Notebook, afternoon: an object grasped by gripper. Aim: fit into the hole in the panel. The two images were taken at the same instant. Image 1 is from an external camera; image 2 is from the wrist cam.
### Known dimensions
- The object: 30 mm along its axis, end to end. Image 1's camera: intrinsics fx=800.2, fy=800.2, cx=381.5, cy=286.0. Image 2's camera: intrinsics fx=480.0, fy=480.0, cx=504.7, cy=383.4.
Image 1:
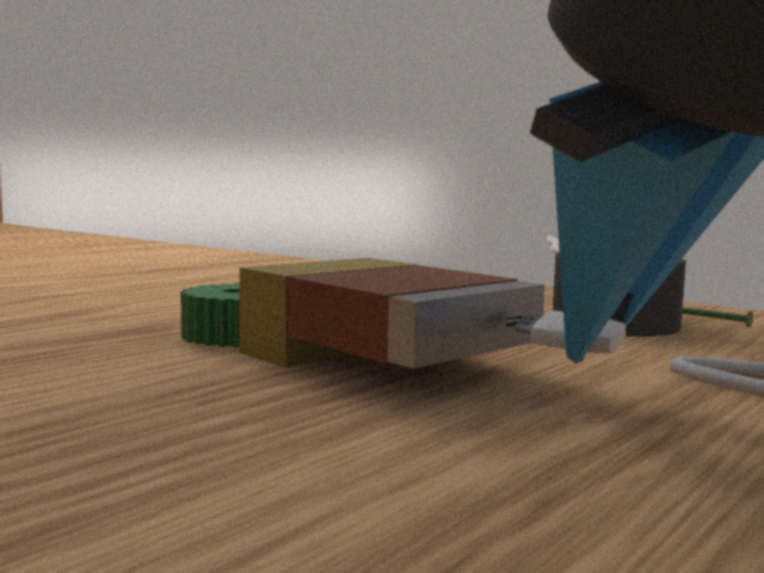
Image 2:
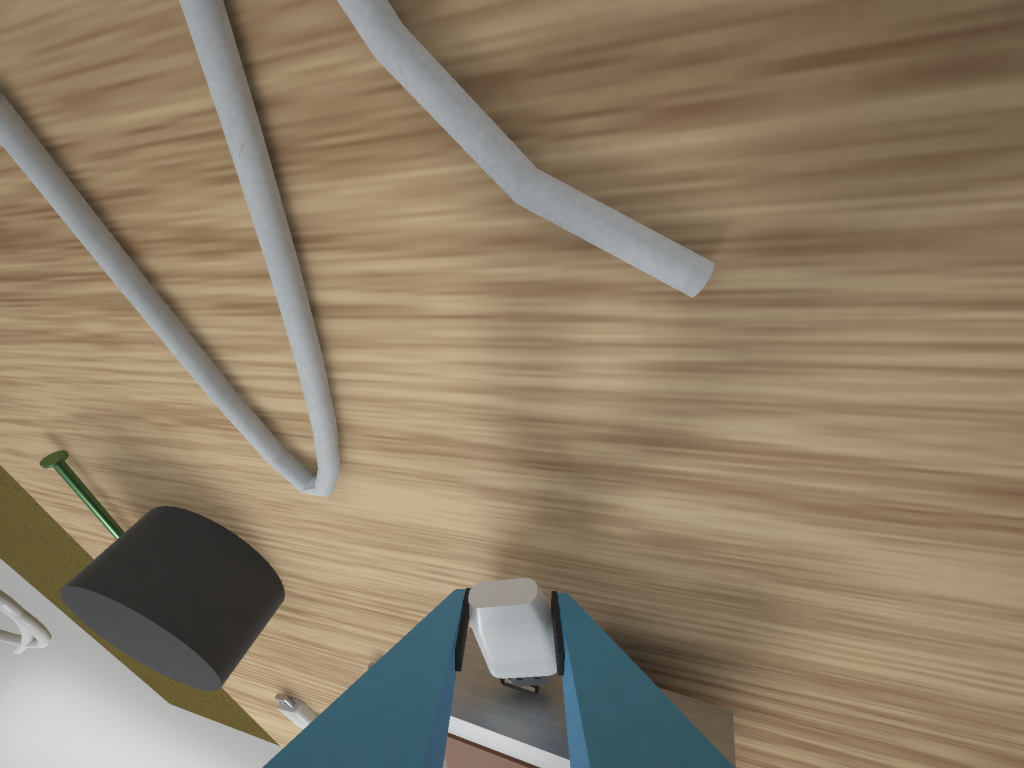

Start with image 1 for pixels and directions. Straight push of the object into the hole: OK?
Not yet. Swing the object's rear end 12 degrees to the near side, pivoting on its tip. Turn it 16 degrees clockwise, as seen from its rear end. Shift the object 2.6 mm to the far side. Then slide it straight in.

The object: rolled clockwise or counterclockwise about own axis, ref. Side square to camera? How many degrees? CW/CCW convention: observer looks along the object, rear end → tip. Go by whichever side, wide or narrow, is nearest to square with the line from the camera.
28 degrees counterclockwise

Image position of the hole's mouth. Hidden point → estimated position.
(514, 321)

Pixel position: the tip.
(519, 323)

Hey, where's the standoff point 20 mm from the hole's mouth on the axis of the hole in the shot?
(570, 331)

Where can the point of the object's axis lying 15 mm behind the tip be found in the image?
(567, 330)

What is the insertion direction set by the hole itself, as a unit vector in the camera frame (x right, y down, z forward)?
[-0.68, -0.12, 0.73]

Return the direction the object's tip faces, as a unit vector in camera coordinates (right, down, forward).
[-0.81, -0.11, 0.57]

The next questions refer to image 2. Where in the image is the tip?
(531, 679)

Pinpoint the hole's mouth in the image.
(519, 683)

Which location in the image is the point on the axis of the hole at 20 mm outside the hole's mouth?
(520, 636)

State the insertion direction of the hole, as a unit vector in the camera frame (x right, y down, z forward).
[0.01, 0.81, 0.59]

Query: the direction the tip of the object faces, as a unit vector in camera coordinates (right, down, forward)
[0.20, 0.83, 0.52]

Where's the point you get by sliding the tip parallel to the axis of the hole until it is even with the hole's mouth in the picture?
(531, 688)

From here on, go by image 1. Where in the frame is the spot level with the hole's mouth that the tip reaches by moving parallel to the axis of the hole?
(509, 321)
